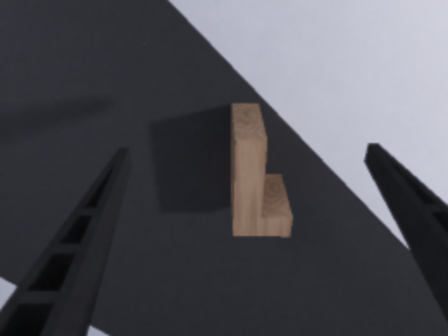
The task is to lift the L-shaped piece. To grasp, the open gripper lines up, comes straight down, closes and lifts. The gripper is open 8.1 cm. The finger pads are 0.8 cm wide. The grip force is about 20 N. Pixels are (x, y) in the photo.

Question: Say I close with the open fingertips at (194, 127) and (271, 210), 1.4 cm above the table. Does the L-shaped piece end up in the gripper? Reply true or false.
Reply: false
